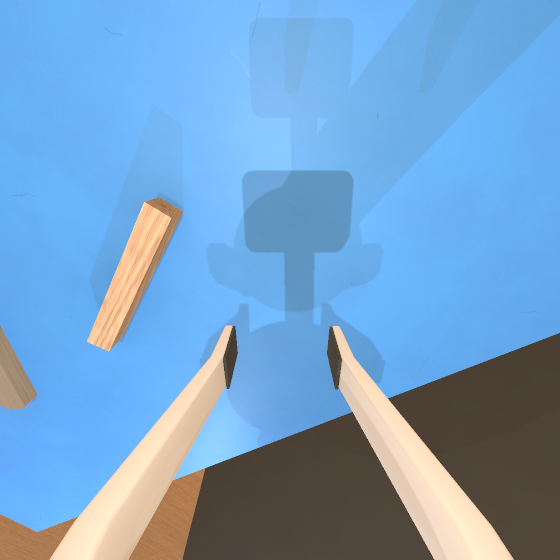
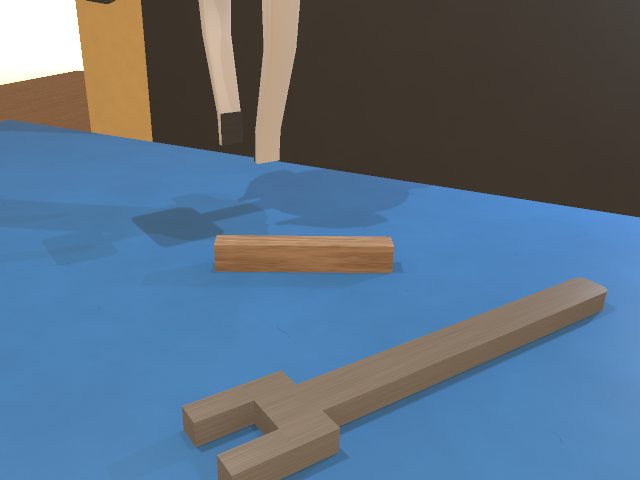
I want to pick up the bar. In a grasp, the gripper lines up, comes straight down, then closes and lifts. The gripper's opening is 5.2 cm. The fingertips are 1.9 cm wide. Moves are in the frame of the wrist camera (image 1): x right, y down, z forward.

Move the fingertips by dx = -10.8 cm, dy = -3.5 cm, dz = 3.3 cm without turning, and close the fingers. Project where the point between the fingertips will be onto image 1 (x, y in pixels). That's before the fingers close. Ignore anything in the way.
(126, 278)

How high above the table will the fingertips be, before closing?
1.0 cm

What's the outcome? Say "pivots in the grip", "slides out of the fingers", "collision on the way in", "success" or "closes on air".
success

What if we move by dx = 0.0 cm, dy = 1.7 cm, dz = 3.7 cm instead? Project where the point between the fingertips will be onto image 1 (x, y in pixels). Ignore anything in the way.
(281, 351)

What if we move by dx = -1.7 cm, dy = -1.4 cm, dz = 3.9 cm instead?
(258, 308)

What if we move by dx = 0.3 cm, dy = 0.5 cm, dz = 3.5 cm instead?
(285, 335)

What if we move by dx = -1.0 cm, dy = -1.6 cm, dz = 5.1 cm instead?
(268, 304)
